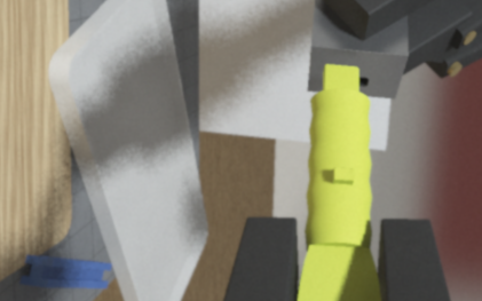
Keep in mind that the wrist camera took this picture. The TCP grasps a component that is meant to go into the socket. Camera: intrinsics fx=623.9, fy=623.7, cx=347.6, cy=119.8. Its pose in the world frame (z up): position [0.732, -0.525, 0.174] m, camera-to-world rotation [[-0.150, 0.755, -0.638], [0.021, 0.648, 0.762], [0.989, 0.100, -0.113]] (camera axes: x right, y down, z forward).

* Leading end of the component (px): [341, 69]
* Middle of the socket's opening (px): [350, 80]
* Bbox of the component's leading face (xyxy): [322, 63, 359, 74]
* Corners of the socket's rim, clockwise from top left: [333, 75], [368, 78], [366, 86], [332, 83]
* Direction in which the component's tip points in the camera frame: [0.01, -0.86, 0.51]
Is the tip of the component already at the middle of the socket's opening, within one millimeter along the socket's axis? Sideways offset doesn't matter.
No
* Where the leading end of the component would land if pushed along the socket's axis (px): [341, 58]
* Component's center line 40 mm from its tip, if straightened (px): [332, 243]
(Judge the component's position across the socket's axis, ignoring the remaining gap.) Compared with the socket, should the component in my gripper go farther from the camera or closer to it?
It should go farther from the camera.
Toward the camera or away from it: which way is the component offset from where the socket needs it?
Toward
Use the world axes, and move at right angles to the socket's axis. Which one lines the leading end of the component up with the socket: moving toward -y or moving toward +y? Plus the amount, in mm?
+y, 8.5 mm
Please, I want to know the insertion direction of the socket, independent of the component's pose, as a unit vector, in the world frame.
[-0.98, -0.14, -0.11]
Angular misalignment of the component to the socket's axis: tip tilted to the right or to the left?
Left
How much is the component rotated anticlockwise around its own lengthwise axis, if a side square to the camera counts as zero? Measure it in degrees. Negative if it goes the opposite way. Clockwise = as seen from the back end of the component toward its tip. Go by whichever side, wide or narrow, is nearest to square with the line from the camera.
-7
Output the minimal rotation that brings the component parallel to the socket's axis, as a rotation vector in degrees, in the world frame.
[0, 2, -2]
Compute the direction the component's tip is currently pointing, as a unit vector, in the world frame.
[-0.98, -0.17, -0.14]
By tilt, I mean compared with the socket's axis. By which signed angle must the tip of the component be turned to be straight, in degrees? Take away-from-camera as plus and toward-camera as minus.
+2°
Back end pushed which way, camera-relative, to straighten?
Toward the camera.
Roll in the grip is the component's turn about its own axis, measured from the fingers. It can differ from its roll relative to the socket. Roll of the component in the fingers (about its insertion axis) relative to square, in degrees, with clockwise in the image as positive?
7°
